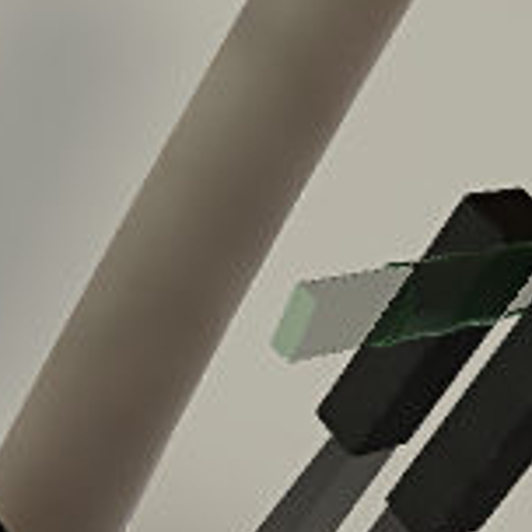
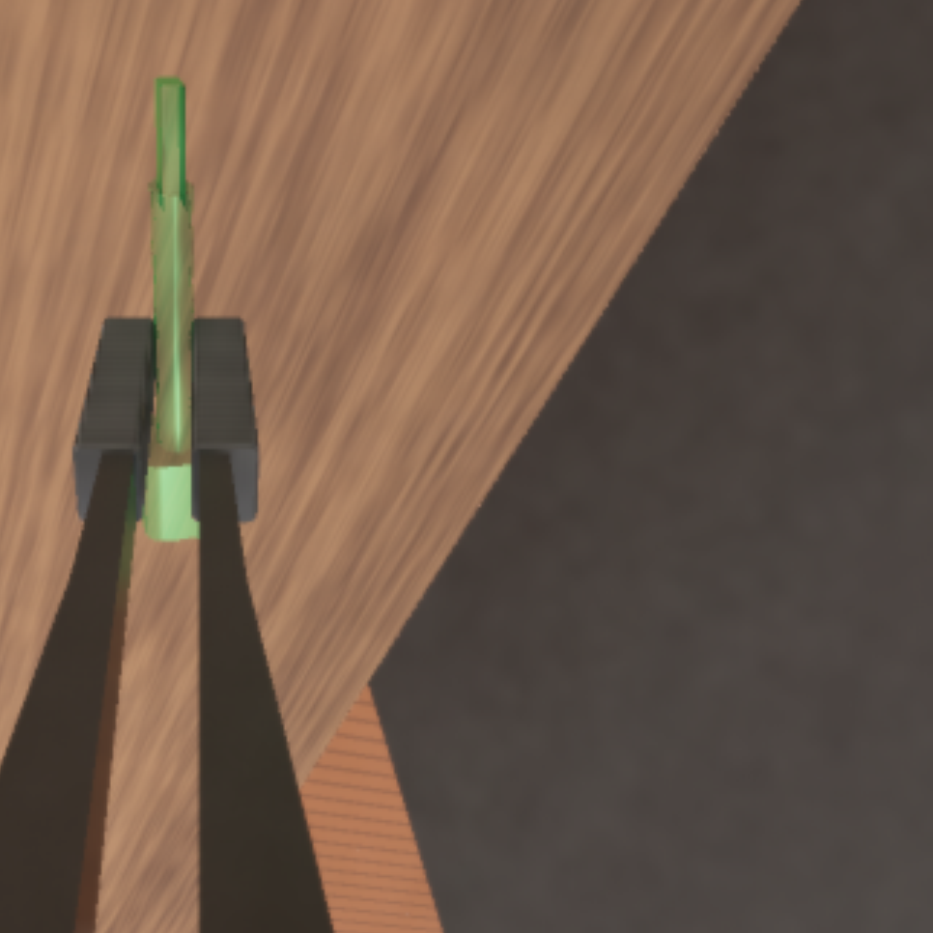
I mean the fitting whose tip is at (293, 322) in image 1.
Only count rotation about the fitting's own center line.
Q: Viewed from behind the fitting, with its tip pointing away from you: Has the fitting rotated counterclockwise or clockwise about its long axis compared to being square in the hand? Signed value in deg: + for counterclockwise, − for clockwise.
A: -9.8
